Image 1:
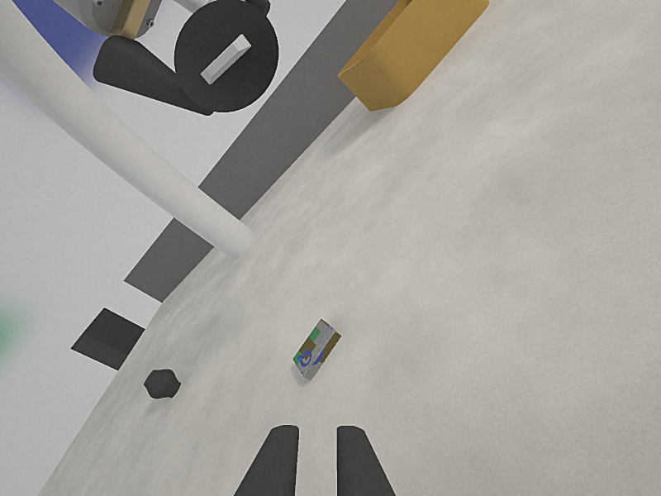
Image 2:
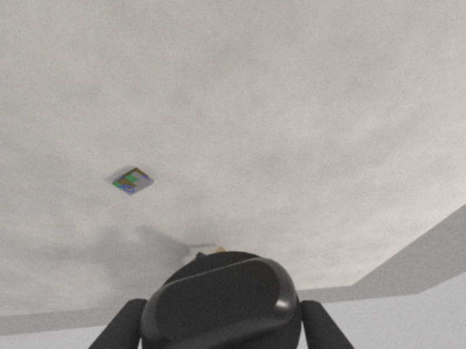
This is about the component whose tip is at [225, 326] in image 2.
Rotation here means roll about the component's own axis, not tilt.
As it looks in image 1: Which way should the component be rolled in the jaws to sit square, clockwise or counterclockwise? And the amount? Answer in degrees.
counterclockwise, 16°
